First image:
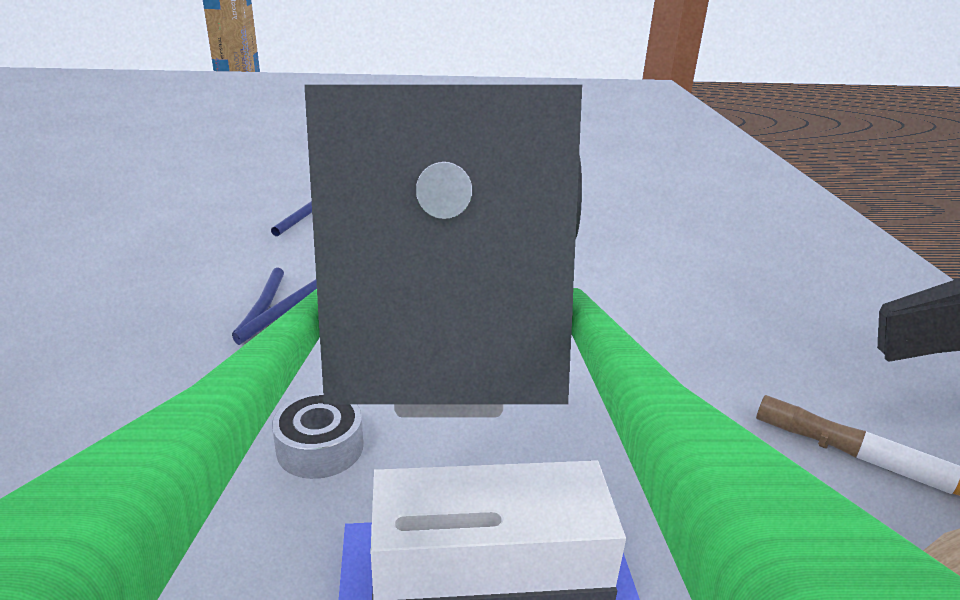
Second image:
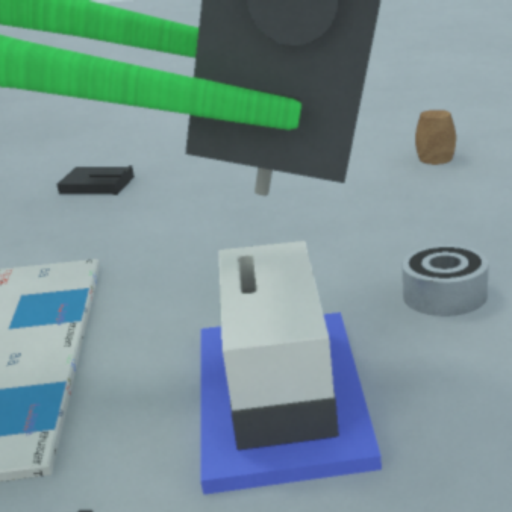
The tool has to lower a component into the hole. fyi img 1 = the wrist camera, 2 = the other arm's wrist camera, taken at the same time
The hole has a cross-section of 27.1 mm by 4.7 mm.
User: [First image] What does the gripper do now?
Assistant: Tilt the component's tail end 15° towards the camera, pivoting on its tip. Turn it 5° counterclockwise, as seen from its tail end. Move the component 7.8 mm towards the camera. Then guide it straight in.

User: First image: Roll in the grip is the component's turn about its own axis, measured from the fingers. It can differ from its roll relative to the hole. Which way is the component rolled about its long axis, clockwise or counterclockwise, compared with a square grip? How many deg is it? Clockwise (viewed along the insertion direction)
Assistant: 0°
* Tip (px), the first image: [448, 414]
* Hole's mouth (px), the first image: [448, 520]
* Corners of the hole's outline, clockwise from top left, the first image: [395, 515], [499, 510], [501, 525], [395, 530]
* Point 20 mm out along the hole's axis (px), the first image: [449, 461]
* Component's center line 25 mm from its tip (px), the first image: [448, 314]
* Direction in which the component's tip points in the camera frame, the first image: [0.00, 0.96, 0.27]
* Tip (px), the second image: [262, 180]
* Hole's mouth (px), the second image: [247, 273]
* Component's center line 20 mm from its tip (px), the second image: [273, 109]
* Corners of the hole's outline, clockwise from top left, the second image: [237, 255], [252, 253], [257, 291], [240, 293]
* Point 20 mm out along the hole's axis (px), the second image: [238, 209]
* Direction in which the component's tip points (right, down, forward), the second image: [-0.21, 0.85, 0.49]
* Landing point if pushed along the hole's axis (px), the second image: [273, 270]
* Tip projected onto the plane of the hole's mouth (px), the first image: [447, 496]
